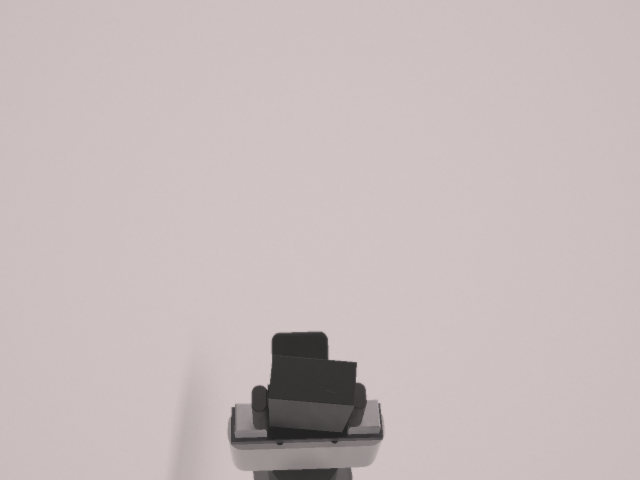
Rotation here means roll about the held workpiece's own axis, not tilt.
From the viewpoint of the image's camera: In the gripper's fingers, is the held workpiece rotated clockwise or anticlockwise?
Clockwise
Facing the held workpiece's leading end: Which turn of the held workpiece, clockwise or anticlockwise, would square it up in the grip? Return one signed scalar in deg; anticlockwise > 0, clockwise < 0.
6.4
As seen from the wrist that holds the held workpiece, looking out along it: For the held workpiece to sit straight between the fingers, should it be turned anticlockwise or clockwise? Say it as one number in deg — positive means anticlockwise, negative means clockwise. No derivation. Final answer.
-6.4
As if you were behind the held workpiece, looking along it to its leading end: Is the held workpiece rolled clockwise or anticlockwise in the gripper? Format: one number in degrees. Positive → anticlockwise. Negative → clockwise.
6.4
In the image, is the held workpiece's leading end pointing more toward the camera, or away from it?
Toward
